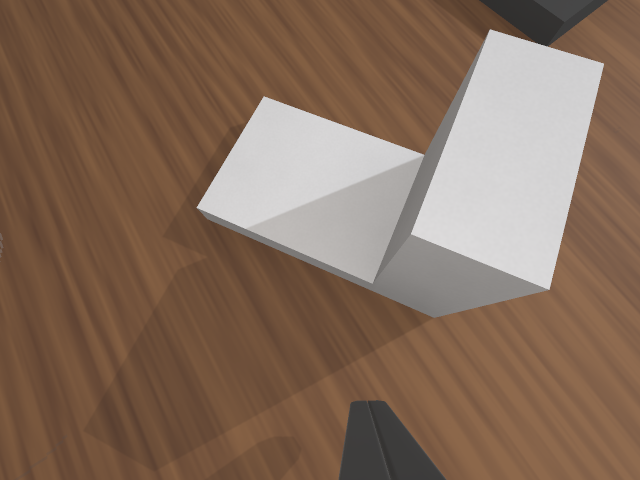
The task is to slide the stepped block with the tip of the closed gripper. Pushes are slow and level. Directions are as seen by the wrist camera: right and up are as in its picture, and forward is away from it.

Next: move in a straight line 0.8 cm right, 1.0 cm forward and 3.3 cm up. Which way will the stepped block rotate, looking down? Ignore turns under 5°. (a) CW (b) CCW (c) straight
c

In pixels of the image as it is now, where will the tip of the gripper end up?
[392, 275]
